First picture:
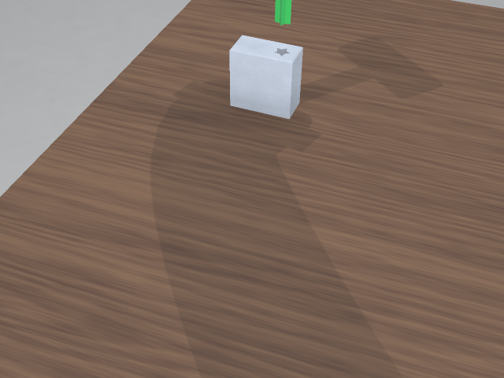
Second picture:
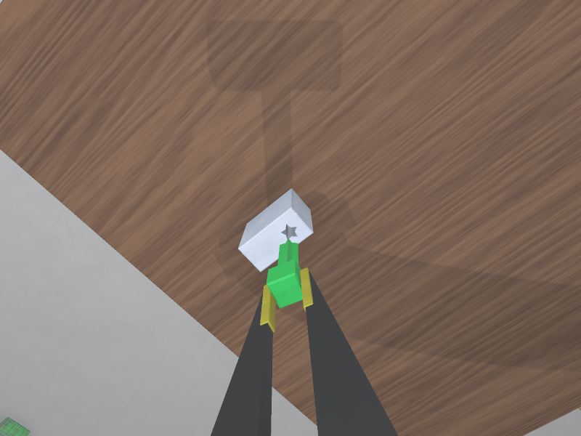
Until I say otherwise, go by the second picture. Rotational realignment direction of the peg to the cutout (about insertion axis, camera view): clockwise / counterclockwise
counterclockwise
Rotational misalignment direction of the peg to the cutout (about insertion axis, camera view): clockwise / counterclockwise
clockwise
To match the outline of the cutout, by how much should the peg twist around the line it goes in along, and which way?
Anticlockwise, 15.1°.
